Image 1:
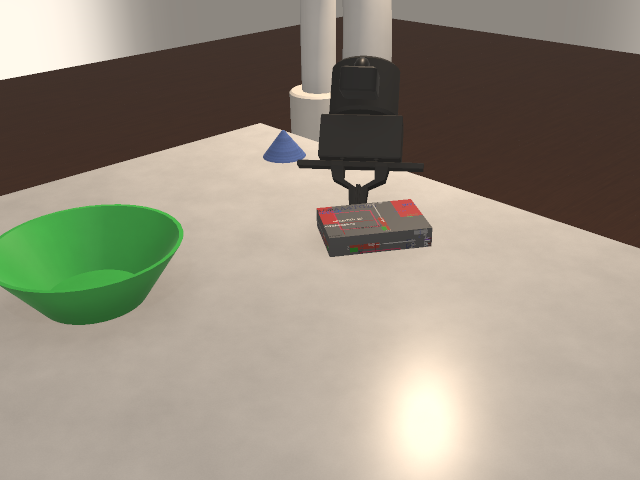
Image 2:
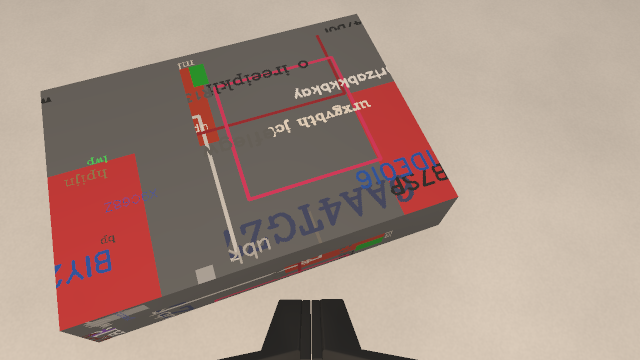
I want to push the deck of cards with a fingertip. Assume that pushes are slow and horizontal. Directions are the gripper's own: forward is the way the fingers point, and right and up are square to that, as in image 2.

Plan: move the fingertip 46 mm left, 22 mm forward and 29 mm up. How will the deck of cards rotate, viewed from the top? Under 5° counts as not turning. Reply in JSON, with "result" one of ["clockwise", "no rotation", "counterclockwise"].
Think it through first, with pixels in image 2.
The push goes from [311, 324] to [147, 189].
In image 2, it goes mostly left.
The center of mass is at [242, 159]. Projected to the push's height, it's at [244, 164].
The push's line passes below the center of mass.
Pushing left, below the center of mass, turns it clockwise.
Answer: {"result": "clockwise"}

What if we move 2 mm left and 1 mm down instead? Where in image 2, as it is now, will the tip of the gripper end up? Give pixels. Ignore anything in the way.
[301, 327]
